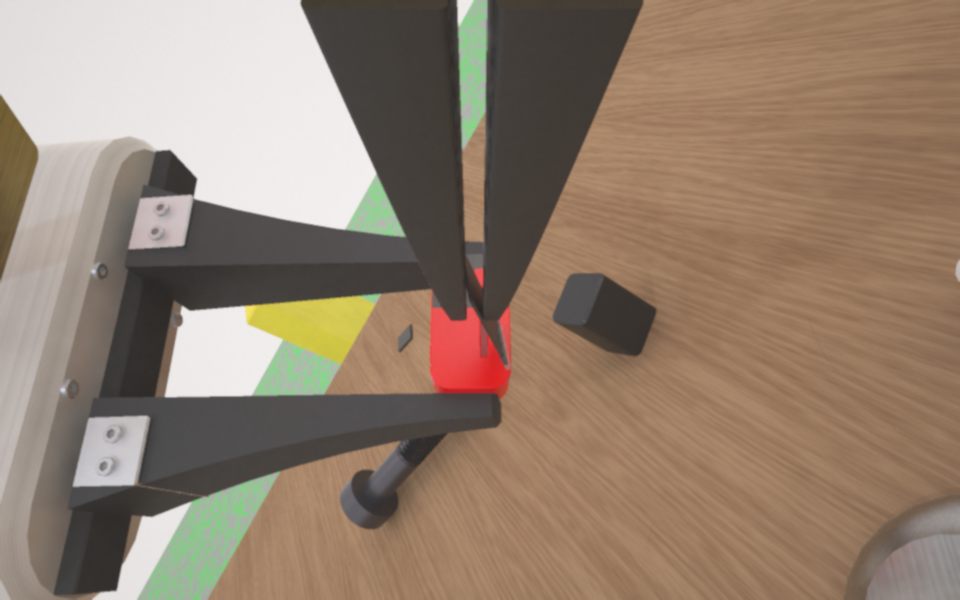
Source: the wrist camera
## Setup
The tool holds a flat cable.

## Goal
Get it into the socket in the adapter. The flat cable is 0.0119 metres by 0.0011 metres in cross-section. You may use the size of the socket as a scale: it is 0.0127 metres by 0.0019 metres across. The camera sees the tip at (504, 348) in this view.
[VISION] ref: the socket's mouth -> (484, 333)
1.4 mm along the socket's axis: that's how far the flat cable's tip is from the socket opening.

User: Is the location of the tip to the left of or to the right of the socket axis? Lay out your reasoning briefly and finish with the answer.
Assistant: Tip at (504, 348), socket at (484, 333)
Gap along the axis ≈ 1.4 mm
Pushed straight in, it lands at (504, 349)
Its miss has a component of 21.0 px to the right
Scale that way ≈ 3.82 px/mm
Offset = 21.0 / 3.82 = 5.5 mm
Answer: Right
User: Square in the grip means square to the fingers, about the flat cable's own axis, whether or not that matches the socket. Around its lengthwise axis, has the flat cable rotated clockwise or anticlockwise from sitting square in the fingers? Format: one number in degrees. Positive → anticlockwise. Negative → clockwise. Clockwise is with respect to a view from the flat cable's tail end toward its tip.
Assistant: 10
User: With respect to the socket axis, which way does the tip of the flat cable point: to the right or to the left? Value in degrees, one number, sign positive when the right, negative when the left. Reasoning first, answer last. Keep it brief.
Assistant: Tip at (504, 348)
30 mm back along its center line: (480, 303)
If it were straight, that would be at (510, 304)
The difference has a component of 29.1 px to the left
At about 4.68 px/mm, that's 29.1 / 4.68 = 6.2 mm
Its tail end leans asin(6.2 / 30) = 12° that way, so its tip points to the right
Answer: 12
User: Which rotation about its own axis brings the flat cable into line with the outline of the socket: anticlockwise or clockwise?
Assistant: Clockwise
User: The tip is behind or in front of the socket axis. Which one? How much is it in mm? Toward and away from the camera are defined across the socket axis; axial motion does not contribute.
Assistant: In front, 4.1 mm
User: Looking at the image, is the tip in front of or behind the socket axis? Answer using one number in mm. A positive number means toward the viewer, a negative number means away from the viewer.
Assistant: 4.1
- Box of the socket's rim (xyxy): [480, 310, 488, 356]
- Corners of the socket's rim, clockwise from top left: (480, 310), (487, 310), (488, 356), (481, 356)
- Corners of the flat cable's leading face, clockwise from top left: (497, 327), (501, 326), (510, 369), (506, 370)
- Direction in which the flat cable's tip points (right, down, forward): [0.20, 0.39, 0.90]
